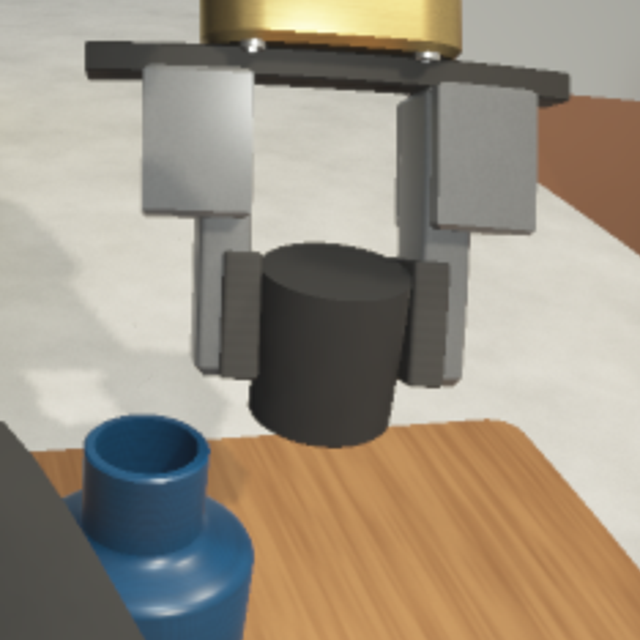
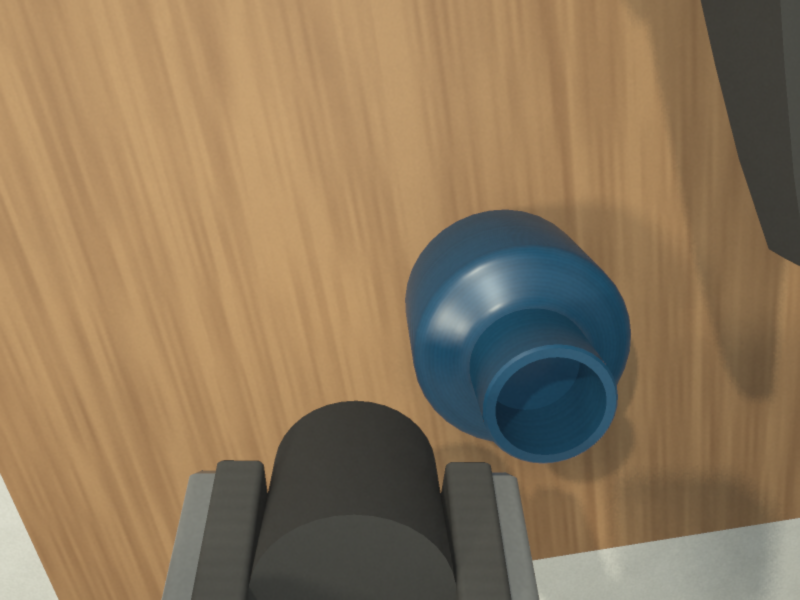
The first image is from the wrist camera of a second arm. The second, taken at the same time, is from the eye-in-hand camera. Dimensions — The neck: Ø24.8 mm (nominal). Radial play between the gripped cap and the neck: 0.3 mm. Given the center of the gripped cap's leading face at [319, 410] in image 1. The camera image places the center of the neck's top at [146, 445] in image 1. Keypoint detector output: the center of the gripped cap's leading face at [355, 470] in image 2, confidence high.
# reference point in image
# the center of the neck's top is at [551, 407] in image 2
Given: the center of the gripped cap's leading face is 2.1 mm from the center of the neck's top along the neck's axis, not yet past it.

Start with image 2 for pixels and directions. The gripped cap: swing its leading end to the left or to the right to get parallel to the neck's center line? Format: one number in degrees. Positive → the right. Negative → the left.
0
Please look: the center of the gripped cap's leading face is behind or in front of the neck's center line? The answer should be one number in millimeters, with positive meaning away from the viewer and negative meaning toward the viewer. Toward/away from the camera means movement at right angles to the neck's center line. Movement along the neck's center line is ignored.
3.2
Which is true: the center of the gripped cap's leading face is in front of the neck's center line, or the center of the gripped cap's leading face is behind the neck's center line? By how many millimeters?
3.2 mm behind
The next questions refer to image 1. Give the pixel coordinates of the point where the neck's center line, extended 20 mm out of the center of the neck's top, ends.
[150, 352]
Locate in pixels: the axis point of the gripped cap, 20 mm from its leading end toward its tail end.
[330, 321]
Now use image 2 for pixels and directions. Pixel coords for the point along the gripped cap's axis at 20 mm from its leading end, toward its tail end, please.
[353, 546]
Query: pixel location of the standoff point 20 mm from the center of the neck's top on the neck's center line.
[583, 472]
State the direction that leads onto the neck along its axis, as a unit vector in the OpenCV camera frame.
[-0.04, -0.38, 0.93]
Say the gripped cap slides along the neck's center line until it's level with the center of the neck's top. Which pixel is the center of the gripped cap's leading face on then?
[355, 463]
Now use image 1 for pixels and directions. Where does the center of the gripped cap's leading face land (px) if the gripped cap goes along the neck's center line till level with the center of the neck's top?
[317, 419]
